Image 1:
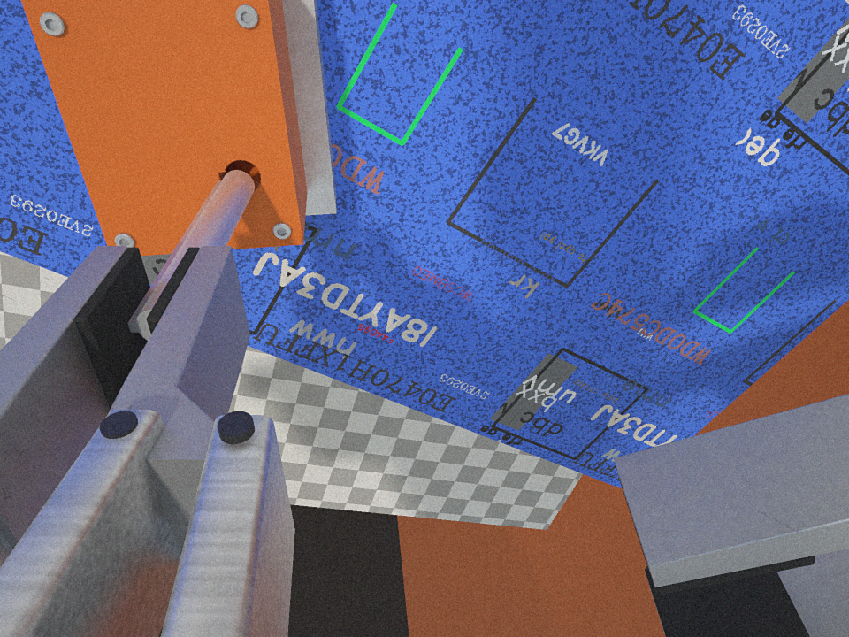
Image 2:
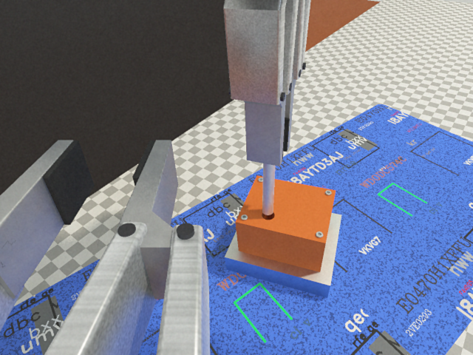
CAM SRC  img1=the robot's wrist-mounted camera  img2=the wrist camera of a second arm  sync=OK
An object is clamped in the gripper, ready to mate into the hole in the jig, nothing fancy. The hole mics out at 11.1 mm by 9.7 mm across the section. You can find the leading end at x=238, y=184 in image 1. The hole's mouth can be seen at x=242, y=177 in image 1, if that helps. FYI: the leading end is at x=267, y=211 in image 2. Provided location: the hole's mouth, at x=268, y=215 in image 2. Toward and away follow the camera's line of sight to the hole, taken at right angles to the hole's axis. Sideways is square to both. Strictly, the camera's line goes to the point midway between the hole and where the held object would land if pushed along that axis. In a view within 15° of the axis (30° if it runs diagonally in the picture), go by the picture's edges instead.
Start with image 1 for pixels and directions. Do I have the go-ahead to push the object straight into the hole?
Not yet. Swing the object's tail end 6° right and 3° to the near side, pivoting on its leading end. Shift the object 0.09 cm to the near side. Then guide it straight in.
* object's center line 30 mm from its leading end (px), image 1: x=208, y=238
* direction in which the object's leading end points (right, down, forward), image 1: [0.00, -0.59, 0.81]
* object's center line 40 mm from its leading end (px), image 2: x=269, y=168
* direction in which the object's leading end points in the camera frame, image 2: [0.02, 0.81, 0.58]
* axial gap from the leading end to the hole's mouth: 0.32 cm
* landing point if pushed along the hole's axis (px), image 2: x=267, y=214
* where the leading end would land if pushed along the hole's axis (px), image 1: x=240, y=179
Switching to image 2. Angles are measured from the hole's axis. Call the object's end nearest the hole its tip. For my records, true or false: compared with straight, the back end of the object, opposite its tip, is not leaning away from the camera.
False
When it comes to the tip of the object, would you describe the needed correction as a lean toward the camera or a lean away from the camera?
Away
